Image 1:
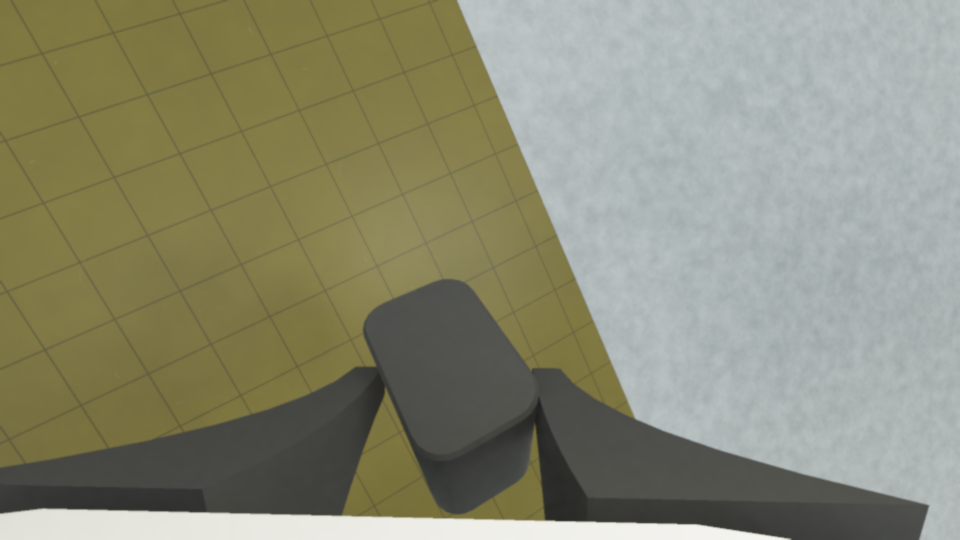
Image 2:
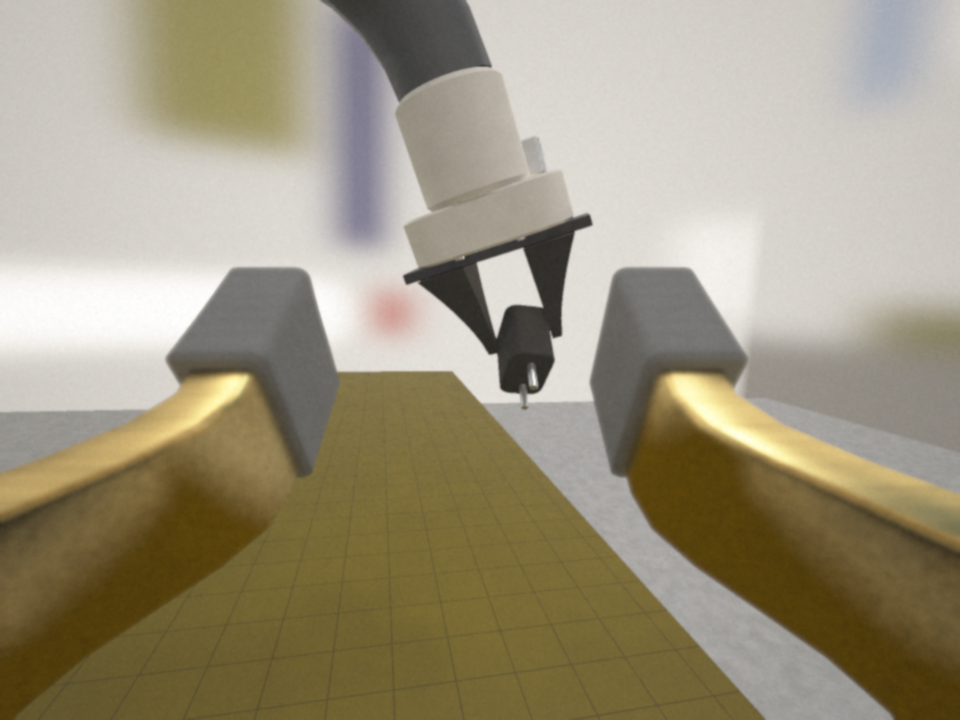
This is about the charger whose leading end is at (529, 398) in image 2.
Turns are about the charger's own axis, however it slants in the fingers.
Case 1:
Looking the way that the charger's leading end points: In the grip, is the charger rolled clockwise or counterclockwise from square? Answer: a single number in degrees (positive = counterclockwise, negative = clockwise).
+30.5
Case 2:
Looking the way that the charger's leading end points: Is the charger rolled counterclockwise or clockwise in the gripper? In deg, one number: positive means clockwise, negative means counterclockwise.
-30.5
